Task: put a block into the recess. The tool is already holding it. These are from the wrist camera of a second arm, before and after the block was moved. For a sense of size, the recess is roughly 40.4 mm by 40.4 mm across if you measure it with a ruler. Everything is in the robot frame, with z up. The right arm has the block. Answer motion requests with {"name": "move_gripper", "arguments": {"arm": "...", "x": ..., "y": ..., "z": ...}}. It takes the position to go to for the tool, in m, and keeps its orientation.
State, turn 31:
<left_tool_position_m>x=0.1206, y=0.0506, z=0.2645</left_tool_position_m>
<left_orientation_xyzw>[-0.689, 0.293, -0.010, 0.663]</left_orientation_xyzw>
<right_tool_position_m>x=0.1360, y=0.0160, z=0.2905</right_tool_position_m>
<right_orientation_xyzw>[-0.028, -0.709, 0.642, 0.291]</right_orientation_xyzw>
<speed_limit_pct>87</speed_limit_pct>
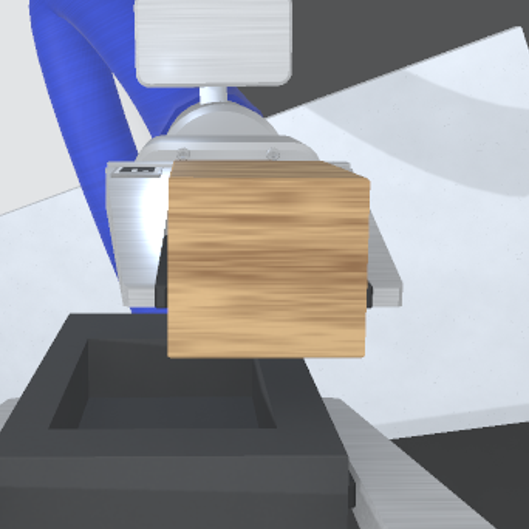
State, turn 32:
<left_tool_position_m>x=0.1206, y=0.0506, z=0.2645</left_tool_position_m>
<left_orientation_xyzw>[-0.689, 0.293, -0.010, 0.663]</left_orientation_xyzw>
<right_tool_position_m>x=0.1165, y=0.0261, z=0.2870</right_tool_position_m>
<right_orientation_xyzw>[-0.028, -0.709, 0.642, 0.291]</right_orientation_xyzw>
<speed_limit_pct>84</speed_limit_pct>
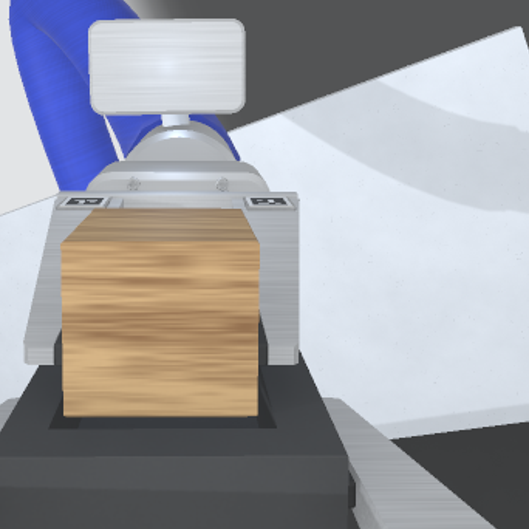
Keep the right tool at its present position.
{"name": "move_gripper", "arguments": {"arm": "right", "x": 0.1165, "y": 0.0261, "z": 0.2870}}
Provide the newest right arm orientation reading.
[-0.028, -0.709, 0.642, 0.291]
